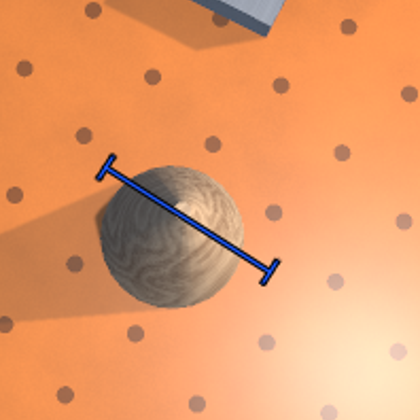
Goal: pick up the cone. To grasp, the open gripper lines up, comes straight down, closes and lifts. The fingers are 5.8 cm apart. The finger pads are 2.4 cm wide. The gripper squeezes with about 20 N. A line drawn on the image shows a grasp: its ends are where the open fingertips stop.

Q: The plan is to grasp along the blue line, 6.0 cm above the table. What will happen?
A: It's held firmly, and lifts cleanly.
